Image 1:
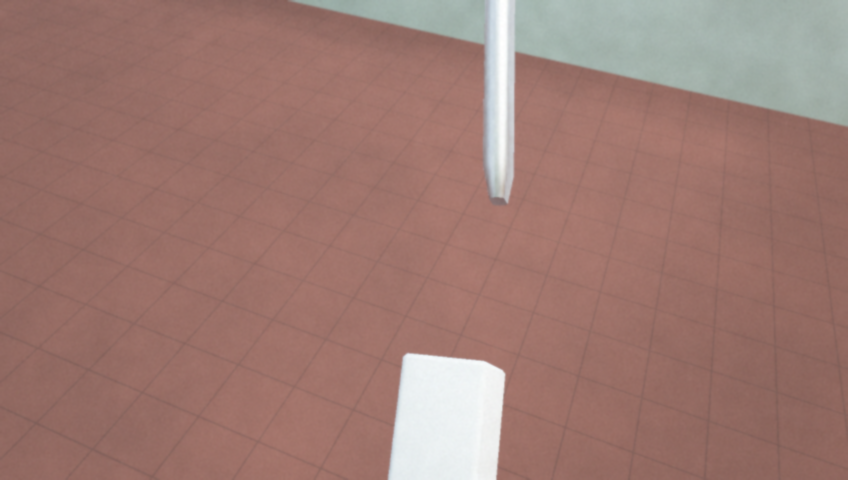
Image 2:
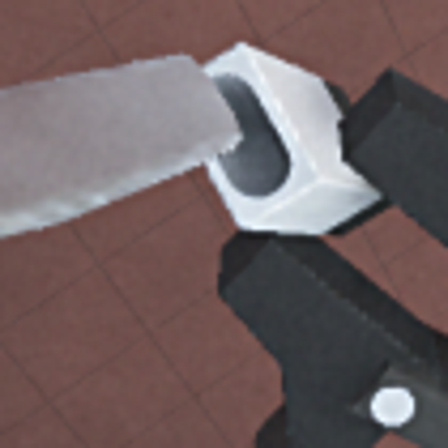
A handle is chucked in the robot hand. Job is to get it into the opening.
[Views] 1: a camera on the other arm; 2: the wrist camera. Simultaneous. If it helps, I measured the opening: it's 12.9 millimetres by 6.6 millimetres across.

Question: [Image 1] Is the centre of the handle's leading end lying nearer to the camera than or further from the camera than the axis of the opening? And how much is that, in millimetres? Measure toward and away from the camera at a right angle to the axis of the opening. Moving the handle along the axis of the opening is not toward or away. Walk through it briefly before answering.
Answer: Image 1: leading end at (498, 201), opening at (458, 362)
Image 2: leading end at (212, 101), opening at (241, 135)
Let g be the gap along the axis, d the offset away from image 1's camera, and s the offset to the right in image 1
s ≈ 3.0 mm
In image 1 it looks 20.5 mm out along the axis: 1.0 g - 0.05 d = 20.5
In image 2 it looks 3.2 mm out along the axis: 0.25 g + 0.8 d - 0.54 s = 3.2
Solving: g = 20.5 mm, d = -0.4 mm
Answer: 0.4 mm nearer

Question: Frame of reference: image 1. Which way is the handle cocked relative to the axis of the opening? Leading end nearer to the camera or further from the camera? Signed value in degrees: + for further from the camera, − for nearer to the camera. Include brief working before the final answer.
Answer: Leading end at (498, 201)
20 mm back along its center line: (499, 50)
If it were straight, that would be at (511, 60)
The difference has a component of 9.9 px nearer to the camera
At about 4.07 px/mm, that's 9.9 / 4.07 = 2.4 mm
Its back end leans asin(2.4 / 20) = 7° that way, so its leading end points further from the camera
Answer: +7

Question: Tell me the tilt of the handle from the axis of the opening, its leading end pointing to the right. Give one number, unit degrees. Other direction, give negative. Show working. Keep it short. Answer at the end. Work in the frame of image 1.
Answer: Leading end at (498, 201)
20 mm back along its center line: (499, 50)
If it were straight, that would be at (511, 60)
The difference has a component of 12.8 px to the left
At about 7.59 px/mm, that's 12.8 / 7.59 = 1.7 mm
Its back end leans asin(1.7 / 20) = 5° that way, so its leading end points to the right
Answer: +5

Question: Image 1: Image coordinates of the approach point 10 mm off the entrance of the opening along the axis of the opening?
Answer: (466, 281)

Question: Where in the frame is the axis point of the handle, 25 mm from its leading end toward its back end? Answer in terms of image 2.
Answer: (135, 124)

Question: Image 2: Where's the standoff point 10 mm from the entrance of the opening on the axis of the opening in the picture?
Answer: (215, 129)

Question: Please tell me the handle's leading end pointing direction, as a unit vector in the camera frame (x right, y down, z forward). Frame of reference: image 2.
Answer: [0.14, -0.16, 0.98]

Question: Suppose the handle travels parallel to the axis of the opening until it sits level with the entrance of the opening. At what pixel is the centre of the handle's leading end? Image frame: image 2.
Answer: (266, 117)

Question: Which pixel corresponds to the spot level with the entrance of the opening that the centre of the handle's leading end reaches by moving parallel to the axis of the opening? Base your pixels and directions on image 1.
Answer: (483, 365)
